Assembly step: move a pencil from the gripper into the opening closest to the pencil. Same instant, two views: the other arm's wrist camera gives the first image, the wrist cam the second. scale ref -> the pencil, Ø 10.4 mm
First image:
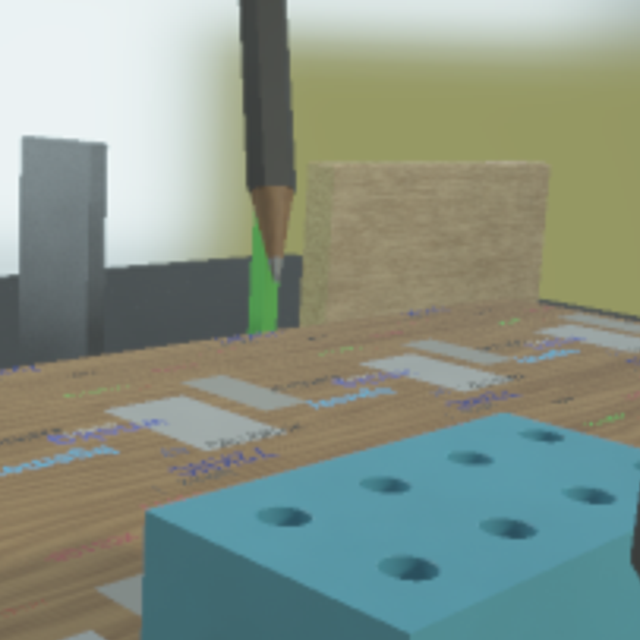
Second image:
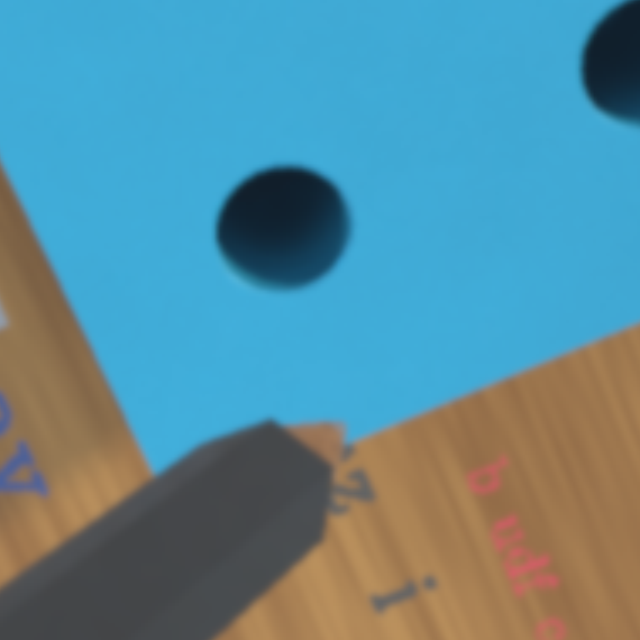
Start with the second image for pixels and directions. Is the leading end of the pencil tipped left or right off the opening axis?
Right
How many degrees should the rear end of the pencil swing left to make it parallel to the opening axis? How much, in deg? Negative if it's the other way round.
-21
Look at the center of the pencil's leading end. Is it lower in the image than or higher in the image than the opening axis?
Lower
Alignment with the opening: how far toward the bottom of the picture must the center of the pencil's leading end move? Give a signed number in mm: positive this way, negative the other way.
-4
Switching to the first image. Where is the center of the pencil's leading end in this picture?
(276, 281)
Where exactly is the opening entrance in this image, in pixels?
(284, 515)
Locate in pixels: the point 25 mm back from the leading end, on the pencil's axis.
(270, 161)
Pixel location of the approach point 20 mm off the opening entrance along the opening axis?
(288, 422)
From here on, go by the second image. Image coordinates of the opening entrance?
(282, 229)
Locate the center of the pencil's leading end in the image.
(340, 427)
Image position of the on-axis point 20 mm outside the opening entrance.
(302, 279)
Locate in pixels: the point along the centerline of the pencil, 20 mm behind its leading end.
(254, 497)
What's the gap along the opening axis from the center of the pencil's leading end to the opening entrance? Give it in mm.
49 mm
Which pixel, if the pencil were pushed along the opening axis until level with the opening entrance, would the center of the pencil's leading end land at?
(284, 277)
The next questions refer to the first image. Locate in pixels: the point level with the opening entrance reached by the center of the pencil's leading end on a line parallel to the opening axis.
(264, 517)
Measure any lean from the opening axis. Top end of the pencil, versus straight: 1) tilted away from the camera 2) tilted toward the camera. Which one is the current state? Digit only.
1
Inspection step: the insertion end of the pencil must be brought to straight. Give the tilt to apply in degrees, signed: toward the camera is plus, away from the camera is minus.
-21°
